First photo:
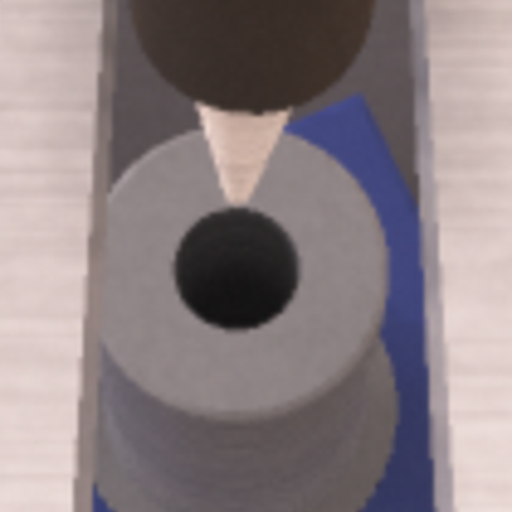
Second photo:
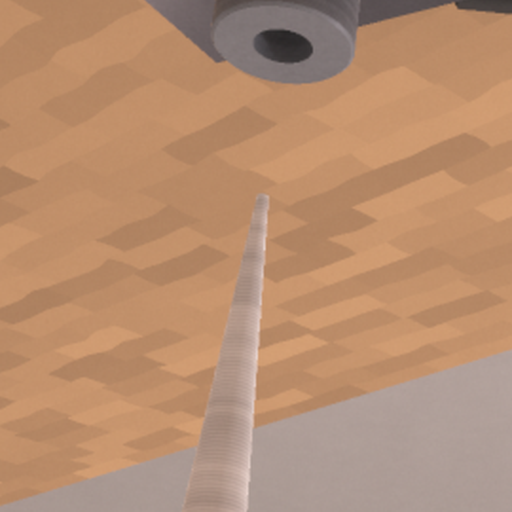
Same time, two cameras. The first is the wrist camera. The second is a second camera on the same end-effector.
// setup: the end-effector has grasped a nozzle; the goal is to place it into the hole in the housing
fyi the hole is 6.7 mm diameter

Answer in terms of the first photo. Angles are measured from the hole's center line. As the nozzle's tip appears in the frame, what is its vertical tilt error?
Tip tilted up

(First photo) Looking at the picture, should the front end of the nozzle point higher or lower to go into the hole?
lower

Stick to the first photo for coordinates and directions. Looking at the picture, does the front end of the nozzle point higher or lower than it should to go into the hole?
higher

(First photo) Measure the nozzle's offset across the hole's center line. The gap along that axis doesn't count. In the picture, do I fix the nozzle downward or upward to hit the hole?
Fix it upward in the picture.

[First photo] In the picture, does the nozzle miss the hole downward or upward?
It misses downward in the picture.

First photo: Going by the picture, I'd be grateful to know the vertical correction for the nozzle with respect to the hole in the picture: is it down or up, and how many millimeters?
Up, 0.7 mm
